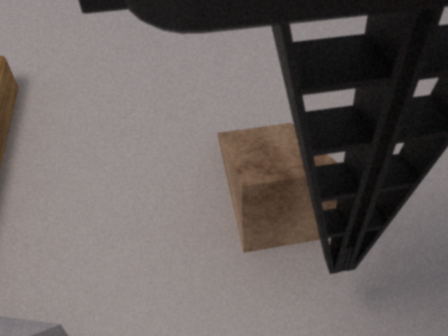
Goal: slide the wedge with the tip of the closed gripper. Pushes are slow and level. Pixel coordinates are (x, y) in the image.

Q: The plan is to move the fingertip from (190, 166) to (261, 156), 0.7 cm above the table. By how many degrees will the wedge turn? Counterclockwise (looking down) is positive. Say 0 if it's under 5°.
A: -32
